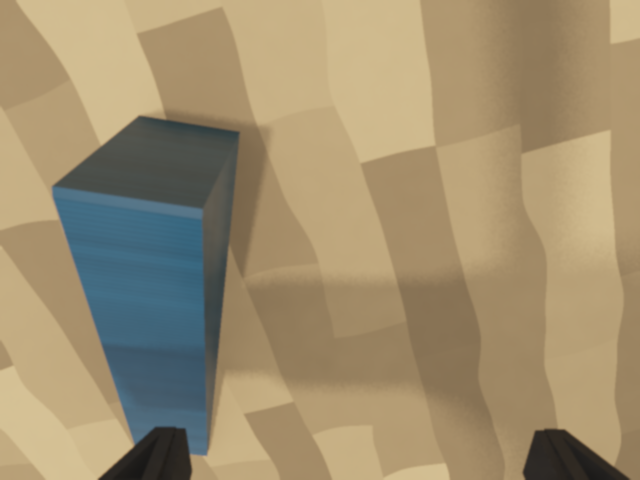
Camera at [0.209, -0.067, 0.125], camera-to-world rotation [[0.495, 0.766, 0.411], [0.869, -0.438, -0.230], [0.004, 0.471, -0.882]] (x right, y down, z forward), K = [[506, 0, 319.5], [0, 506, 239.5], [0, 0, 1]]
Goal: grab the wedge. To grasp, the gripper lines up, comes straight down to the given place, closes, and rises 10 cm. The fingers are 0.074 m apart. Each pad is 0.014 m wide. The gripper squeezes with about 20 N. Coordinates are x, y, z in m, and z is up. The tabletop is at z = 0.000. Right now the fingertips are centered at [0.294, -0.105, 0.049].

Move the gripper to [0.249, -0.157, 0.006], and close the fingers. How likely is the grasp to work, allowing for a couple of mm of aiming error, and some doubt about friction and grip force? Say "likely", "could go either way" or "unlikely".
likely
